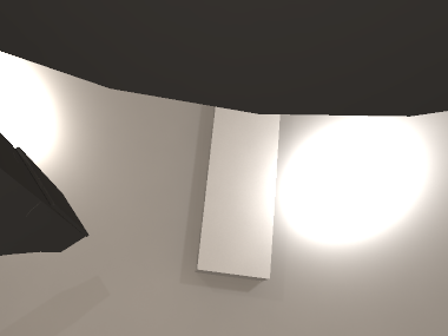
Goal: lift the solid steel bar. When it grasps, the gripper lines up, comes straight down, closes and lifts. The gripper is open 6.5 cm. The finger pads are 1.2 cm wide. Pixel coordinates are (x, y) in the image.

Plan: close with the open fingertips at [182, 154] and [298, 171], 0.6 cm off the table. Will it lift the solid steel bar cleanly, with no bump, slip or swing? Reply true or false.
true
